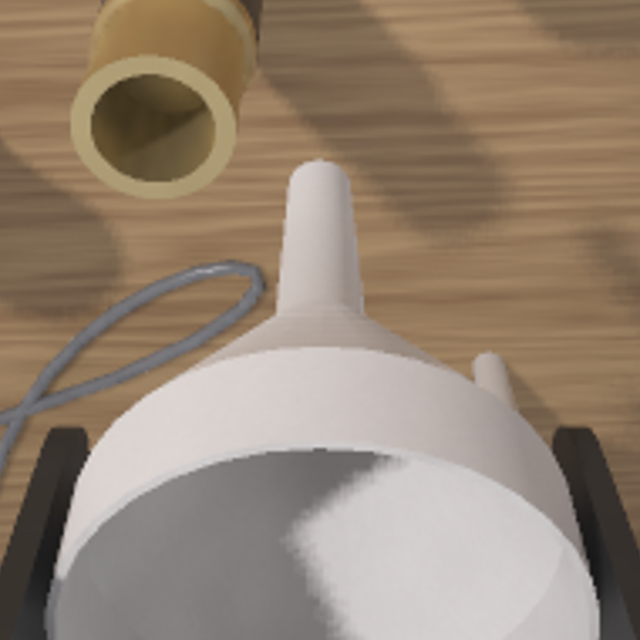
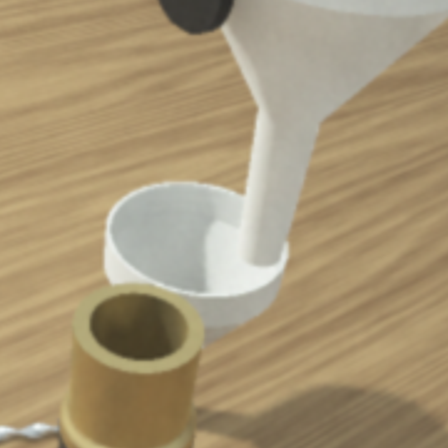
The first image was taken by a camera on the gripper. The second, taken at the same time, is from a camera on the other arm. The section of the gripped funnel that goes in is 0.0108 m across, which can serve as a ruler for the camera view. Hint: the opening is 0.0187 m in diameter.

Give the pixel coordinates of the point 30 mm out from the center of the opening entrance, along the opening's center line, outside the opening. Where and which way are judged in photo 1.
x=120, y=254
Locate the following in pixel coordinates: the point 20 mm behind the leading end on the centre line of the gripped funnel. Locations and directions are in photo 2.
x=279, y=164
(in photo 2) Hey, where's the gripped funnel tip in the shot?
x=259, y=253
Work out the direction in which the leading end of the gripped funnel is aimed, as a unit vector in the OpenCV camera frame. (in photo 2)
[-0.17, 0.67, 0.72]
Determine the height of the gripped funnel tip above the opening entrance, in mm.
11
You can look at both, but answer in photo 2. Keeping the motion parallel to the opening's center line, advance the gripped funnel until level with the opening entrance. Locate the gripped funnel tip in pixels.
x=249, y=295
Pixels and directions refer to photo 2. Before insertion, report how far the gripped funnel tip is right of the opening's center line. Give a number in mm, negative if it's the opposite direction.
20
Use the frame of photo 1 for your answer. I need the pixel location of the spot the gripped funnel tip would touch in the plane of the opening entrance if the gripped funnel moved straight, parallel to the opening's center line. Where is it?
x=319, y=146
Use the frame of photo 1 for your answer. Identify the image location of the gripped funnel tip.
x=319, y=186
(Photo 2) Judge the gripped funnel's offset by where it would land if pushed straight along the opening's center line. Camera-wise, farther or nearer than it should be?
Farther
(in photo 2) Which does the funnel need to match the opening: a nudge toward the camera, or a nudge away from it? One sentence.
It needs a nudge toward the camera.
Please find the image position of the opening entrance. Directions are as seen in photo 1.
x=153, y=129
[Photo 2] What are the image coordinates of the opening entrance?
x=139, y=325
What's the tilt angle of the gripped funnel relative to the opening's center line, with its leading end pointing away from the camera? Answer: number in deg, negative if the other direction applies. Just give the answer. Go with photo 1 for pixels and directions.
0
